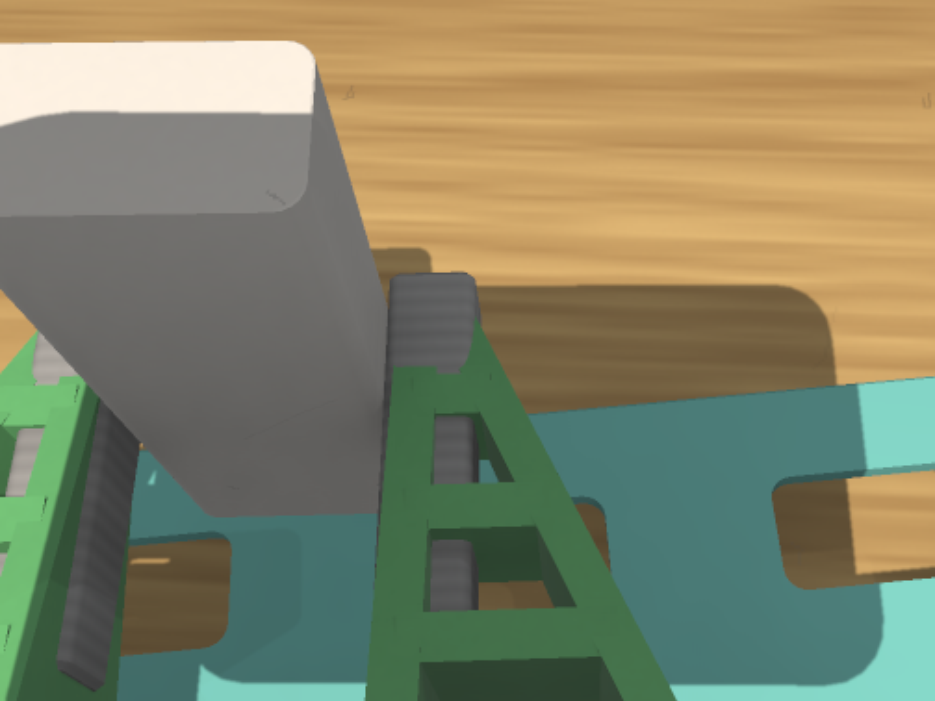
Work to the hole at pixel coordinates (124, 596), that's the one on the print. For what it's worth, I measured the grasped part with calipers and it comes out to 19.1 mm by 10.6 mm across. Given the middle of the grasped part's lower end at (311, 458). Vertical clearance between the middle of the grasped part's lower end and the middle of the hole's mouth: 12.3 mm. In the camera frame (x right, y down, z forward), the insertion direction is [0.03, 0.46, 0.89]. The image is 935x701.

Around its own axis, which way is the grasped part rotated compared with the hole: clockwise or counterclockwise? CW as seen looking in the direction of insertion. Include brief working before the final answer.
Across its tip, its midline runs from (203, 461) to (418, 456)
Matched to the hole, that would run from (203, 466) to (418, 450)
So it's rolled about 3° clockwise
Answer: Clockwise

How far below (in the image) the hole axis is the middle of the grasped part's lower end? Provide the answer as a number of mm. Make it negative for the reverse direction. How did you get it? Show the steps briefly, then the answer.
Tip at (311, 458), hole at (124, 596)
Gap along the axis ≈ 12.3 mm
Pushed straight in, it lands at (340, 509)
Its miss has a component of 86.3 px toward the top of the picture
Scale that way ≈ 9.9 px/mm
Offset = 86.3 / 9.9 = 8.7 mm
Answer: -8.7

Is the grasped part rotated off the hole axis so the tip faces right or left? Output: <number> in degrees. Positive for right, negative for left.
-3

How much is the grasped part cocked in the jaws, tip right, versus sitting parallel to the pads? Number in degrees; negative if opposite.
-1

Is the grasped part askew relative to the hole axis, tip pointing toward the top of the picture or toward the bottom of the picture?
Up

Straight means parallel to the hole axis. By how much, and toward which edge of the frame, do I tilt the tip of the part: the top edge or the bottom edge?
4° toward the bottom edge
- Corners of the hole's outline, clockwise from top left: (26, 548), (232, 529), (226, 646), (11, 666)
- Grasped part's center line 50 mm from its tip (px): (124, 126)
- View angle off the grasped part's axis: 23°
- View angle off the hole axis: 28°
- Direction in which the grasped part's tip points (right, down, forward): [-0.02, 0.39, 0.92]
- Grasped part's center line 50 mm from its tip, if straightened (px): (87, 72)
